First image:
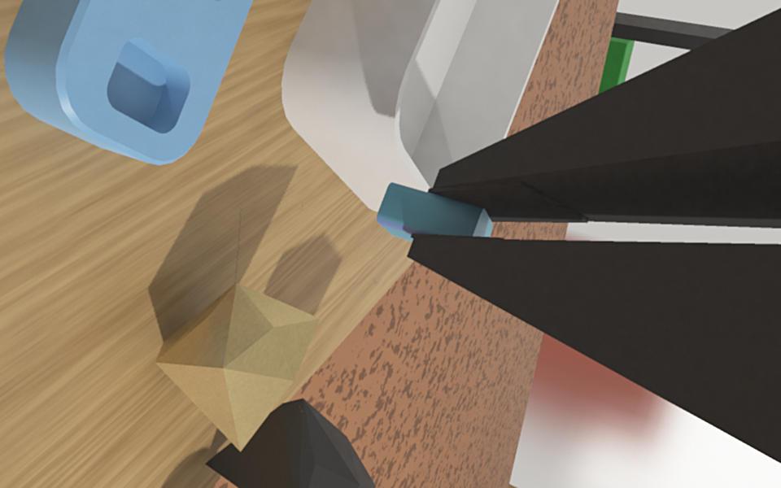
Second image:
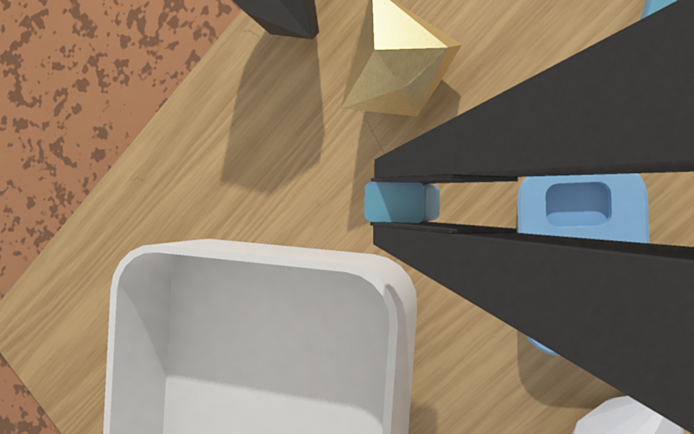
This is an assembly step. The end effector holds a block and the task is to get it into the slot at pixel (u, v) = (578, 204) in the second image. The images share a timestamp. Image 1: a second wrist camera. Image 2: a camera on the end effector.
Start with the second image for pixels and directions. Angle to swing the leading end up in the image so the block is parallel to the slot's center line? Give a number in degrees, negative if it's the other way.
-0.4
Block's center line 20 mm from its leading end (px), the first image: (474, 234)
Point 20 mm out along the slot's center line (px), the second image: (585, 204)
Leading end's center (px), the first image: (392, 209)

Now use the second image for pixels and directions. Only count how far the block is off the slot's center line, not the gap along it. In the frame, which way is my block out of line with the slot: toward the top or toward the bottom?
top

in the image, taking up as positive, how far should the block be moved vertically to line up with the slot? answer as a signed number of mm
-1 mm
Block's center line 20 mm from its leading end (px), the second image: (395, 202)

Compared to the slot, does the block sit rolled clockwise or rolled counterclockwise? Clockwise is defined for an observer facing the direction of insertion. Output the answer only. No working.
Clockwise

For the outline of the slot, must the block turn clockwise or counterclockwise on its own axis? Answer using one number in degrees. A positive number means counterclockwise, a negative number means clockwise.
3.2
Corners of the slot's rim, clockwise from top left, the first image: (129, 29), (195, 76), (170, 139), (100, 101)
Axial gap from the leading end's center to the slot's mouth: 34 mm
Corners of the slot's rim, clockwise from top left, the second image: (545, 183), (610, 180), (612, 226), (546, 227)
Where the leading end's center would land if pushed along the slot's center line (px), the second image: (430, 202)
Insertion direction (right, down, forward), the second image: [0.28, -0.02, 0.96]
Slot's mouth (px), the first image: (151, 88)
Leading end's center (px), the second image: (412, 202)
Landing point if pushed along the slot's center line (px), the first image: (269, 172)

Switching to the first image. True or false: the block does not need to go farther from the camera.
True
